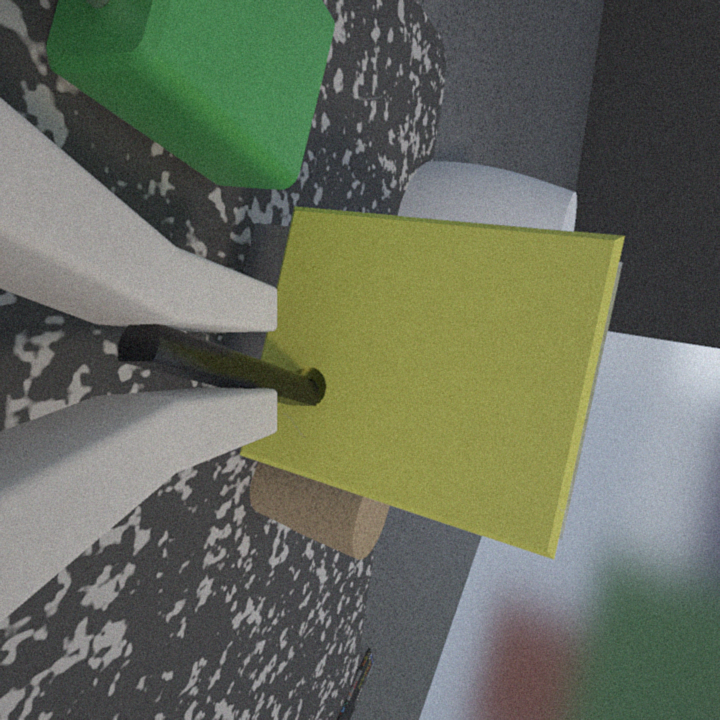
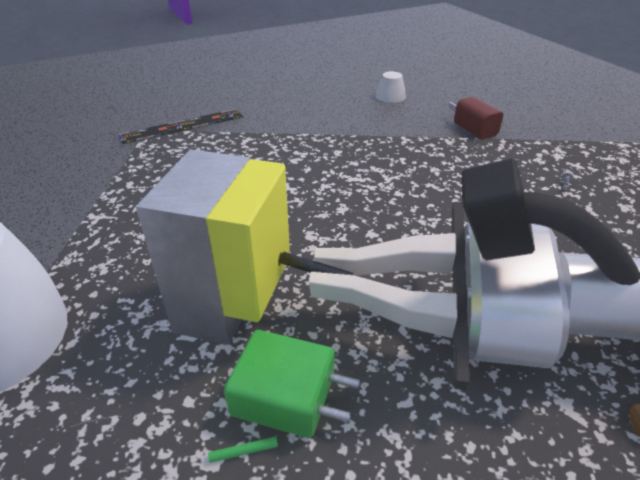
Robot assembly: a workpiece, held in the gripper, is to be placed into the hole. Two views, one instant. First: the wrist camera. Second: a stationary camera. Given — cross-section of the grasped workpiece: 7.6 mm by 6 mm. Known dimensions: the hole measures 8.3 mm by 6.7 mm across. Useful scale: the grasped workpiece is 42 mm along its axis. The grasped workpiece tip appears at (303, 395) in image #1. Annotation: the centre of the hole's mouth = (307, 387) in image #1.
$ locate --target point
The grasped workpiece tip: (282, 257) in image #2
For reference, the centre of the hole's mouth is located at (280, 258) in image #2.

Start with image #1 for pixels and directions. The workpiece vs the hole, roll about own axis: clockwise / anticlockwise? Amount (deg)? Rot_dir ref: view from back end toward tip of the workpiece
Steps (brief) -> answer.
Across its tip, its midline runs from (301, 409) to (305, 380)
Matched to the hole, that would run from (299, 409) to (307, 381)
So it's rolled about 11° anticlockwise
Answer: anticlockwise, 11°
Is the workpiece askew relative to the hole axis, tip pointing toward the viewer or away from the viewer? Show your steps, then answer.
Tip at (303, 395)
30 mm back along its center line: (202, 364)
If it were straight, that would be at (206, 389)
The difference has a component of 7.3 px away from the viewer
At about 5.24 px/mm, that's 7.3 / 5.24 = 1.4 mm
Its back end leans asin(1.4 / 30) = 3° that way, so its tip points toward the viewer
Answer: toward
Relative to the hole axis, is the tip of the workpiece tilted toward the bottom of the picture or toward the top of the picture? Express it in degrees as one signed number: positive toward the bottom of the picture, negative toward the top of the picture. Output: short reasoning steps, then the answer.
Tip at (303, 395)
30 mm back along its center line: (202, 364)
If it were straight, that would be at (206, 389)
The difference has a component of 24.0 px toward the top of the picture
At about 6.56 px/mm, that's 24.0 / 6.56 = 3.7 mm
Its back end leans asin(3.7 / 30) = 7° that way, so its tip points toward the bottom of the picture
Answer: 7
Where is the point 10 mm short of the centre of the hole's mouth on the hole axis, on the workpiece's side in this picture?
(281, 384)
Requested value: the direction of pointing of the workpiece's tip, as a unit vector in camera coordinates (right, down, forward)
[0.42, 0.21, 0.88]
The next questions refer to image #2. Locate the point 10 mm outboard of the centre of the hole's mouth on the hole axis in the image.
(297, 261)
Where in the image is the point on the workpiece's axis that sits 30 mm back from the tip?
(331, 272)
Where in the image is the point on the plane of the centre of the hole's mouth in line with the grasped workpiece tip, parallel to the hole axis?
(281, 257)
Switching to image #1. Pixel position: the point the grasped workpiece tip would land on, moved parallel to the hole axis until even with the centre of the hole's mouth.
(305, 395)
